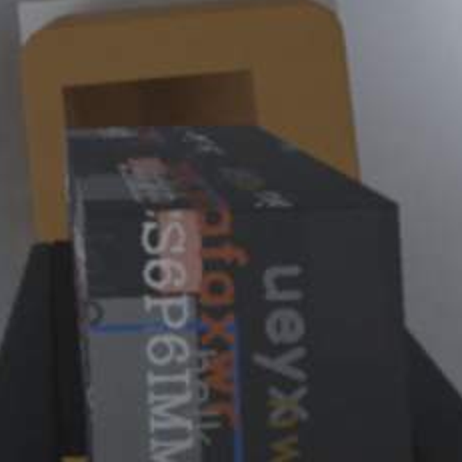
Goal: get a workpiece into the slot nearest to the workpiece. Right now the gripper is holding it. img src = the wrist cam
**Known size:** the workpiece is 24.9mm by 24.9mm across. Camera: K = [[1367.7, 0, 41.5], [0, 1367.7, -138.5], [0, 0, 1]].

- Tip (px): (162, 223)
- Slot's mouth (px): (166, 174)
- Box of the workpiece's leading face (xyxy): [64, 123, 262, 324]
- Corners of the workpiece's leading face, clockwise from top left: (64, 129), (253, 123), (262, 318), (70, 324)
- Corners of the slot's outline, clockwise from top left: (61, 86), (252, 69), (273, 263), (80, 278)
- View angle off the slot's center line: 10°
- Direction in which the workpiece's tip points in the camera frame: [-0.01, 0.10, 0.99]

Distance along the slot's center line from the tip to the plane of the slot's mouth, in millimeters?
Unclear when looking along the axis: about 40 to 64 mm. A look from the side would help.
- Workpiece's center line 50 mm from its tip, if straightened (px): (158, 334)

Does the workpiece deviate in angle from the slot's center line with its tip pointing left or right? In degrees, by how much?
Left, 6°

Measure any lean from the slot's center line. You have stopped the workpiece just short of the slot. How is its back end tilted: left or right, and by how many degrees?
Right, 6°

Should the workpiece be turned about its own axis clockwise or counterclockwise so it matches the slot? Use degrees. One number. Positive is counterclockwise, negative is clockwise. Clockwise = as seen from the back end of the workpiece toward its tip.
4

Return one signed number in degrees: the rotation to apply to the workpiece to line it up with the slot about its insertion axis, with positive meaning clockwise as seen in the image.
-4

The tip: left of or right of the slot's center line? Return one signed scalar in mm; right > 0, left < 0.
-0.2

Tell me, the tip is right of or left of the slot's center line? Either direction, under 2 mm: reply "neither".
neither

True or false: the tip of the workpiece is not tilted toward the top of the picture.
True

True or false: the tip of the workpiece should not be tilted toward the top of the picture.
False

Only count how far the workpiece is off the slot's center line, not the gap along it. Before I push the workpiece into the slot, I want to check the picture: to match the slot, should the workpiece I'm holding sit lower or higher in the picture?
lower
